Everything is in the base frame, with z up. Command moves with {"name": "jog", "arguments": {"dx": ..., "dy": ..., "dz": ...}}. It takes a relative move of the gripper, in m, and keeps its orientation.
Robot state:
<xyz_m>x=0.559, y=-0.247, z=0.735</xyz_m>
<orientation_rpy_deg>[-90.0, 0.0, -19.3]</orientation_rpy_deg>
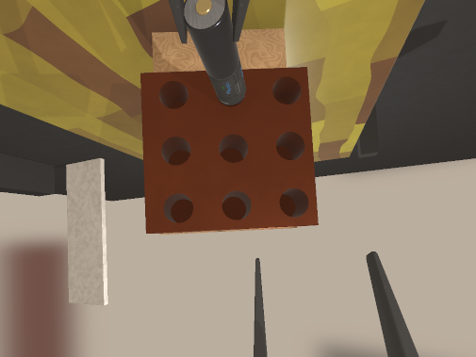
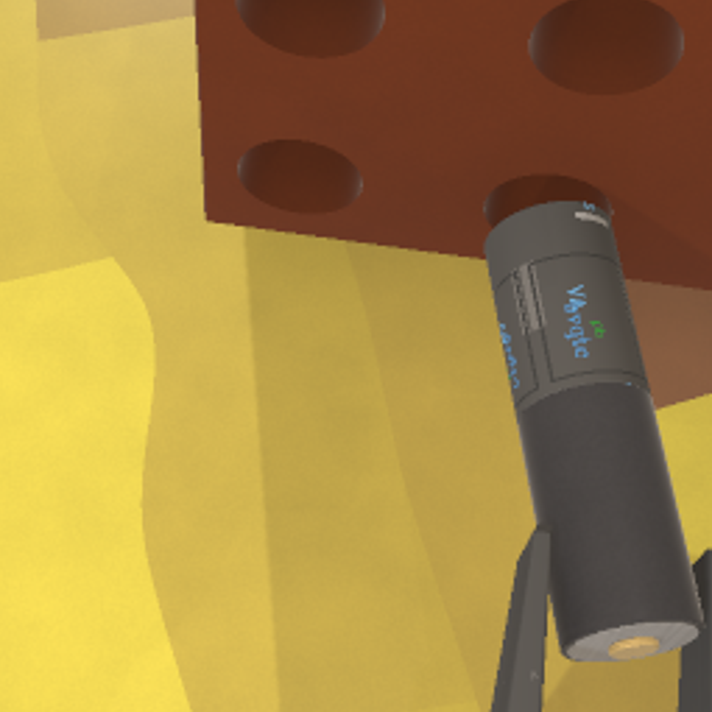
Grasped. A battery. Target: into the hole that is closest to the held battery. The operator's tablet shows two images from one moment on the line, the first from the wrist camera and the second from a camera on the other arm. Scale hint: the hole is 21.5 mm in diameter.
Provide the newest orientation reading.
[-90.0, 0.0, -19.3]
